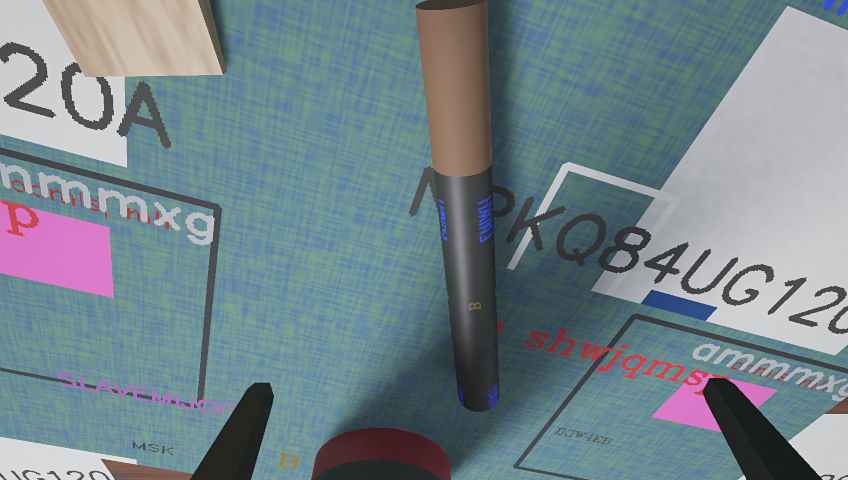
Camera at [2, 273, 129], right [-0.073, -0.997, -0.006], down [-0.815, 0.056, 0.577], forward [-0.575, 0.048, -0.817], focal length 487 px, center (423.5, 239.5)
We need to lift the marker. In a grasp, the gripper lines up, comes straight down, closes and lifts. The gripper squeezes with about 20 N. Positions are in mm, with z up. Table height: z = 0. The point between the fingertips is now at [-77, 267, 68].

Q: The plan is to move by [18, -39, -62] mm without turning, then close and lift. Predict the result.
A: A finger hits the marker on the way in.
